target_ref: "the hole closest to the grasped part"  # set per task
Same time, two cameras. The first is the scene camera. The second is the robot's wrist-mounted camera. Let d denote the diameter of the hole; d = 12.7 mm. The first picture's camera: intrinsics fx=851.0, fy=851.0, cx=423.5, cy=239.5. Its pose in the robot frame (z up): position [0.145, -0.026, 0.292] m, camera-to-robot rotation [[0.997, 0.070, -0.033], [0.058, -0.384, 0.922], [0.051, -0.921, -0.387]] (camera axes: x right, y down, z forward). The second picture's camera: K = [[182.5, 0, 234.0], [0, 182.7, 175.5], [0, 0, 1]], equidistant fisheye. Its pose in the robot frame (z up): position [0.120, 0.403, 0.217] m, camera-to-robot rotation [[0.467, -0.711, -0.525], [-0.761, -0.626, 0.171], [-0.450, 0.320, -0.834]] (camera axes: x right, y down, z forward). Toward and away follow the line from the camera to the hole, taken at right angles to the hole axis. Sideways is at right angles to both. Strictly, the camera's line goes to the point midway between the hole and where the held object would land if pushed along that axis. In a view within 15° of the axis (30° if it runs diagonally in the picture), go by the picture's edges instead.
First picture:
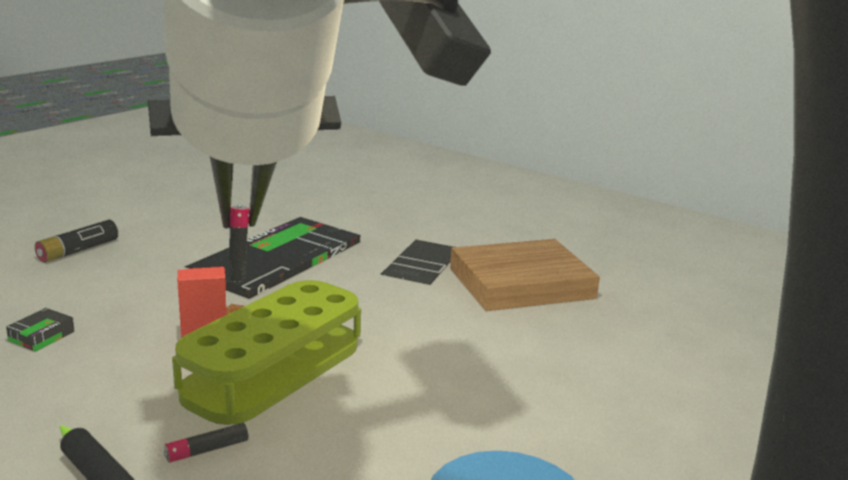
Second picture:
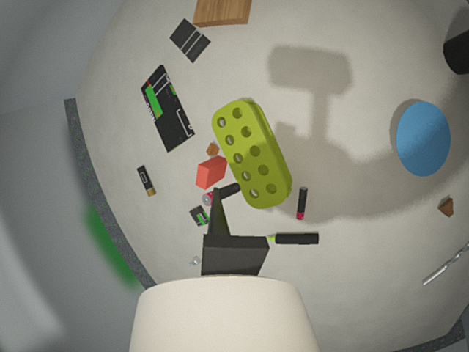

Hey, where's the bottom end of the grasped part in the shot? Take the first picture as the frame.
(236, 279)

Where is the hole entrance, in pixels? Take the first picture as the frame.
(235, 326)

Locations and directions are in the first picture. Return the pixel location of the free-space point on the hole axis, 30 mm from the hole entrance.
(234, 282)

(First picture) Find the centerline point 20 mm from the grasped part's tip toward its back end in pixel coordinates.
(237, 247)

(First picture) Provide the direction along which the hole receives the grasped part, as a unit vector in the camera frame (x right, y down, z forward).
[-0.05, 0.92, 0.39]

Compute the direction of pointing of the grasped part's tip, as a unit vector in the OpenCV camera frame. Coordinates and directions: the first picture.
[-0.09, 0.97, 0.22]

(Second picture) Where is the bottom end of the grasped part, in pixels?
(236, 187)

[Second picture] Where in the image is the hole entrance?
(246, 176)

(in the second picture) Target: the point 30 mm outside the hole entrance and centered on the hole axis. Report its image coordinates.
(234, 185)

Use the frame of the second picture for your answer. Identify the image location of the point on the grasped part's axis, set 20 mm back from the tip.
(224, 192)

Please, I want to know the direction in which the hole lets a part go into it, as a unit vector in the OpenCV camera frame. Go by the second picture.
[0.45, -0.32, 0.83]

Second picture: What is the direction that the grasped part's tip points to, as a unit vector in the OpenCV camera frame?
[0.56, -0.18, 0.81]

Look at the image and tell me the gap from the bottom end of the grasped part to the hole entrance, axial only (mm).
34

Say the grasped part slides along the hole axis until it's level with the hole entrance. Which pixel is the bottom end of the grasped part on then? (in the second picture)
(249, 176)

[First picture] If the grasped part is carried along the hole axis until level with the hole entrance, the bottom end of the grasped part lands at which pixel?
(238, 329)

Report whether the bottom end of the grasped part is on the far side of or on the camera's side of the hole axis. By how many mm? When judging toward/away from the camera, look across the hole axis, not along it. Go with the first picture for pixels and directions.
4 mm to the camera's side

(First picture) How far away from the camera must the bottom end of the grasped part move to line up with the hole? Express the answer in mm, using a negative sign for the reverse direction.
4

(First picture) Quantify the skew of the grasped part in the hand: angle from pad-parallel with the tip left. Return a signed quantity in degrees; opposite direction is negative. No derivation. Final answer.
5

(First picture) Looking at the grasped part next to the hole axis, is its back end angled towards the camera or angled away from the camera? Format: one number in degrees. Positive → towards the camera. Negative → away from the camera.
-9

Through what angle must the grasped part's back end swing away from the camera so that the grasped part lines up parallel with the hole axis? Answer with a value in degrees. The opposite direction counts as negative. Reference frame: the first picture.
-9

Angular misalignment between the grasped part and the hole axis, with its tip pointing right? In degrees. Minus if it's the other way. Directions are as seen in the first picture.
-5

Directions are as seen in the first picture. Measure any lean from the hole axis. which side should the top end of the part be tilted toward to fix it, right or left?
left

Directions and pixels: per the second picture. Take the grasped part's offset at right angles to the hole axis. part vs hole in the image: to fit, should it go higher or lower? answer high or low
high

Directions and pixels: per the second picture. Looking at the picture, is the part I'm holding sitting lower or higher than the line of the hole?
lower
